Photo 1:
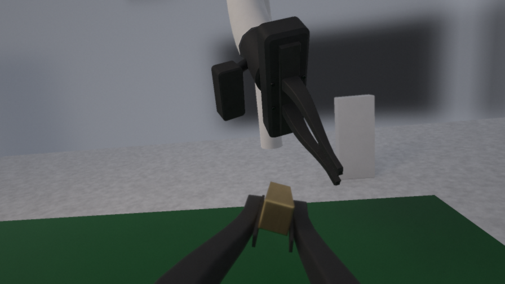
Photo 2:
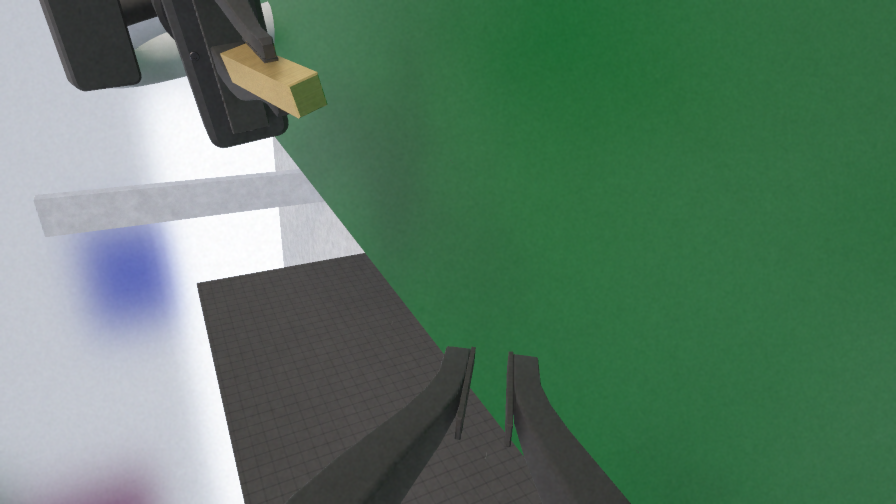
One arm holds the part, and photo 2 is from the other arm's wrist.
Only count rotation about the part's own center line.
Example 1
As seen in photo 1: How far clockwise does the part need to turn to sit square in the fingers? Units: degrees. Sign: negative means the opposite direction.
-8

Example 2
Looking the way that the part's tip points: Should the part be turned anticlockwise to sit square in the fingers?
Yes

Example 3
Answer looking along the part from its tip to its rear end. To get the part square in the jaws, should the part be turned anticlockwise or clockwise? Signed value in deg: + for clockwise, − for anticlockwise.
8

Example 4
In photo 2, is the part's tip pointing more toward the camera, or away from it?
Toward

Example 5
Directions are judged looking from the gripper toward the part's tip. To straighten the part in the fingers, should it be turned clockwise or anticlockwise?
Anticlockwise
